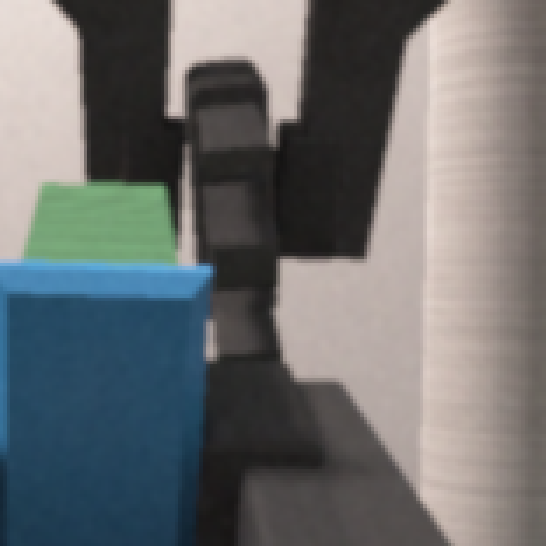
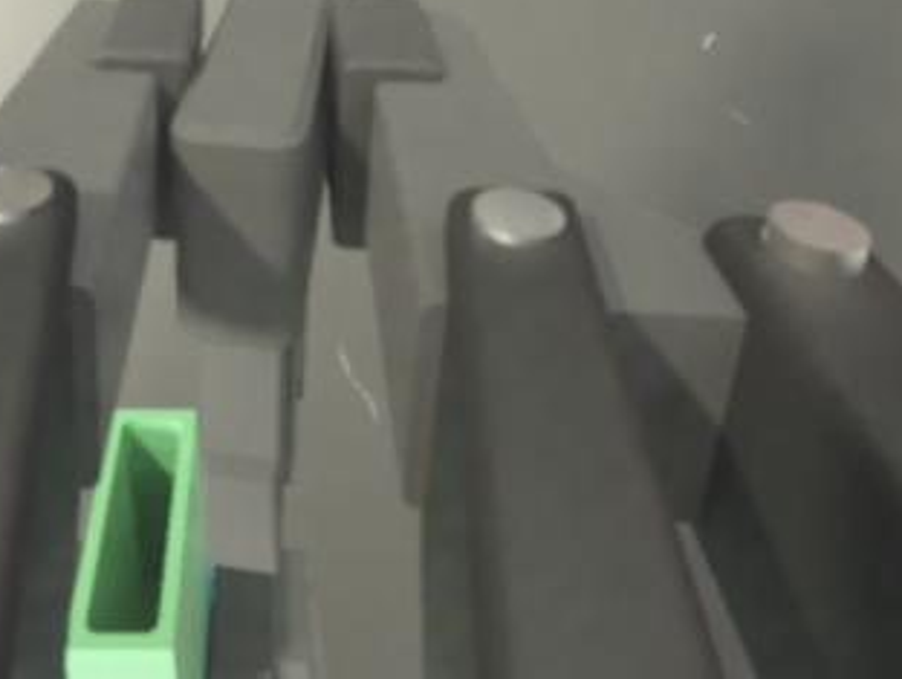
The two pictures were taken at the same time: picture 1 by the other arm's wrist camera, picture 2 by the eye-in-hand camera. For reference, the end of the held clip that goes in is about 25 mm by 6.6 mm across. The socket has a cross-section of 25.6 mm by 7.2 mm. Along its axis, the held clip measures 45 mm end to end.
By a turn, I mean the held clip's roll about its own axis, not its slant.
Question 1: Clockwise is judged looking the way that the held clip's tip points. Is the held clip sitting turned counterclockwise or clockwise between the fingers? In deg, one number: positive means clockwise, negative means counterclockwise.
7
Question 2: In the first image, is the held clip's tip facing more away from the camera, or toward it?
Toward
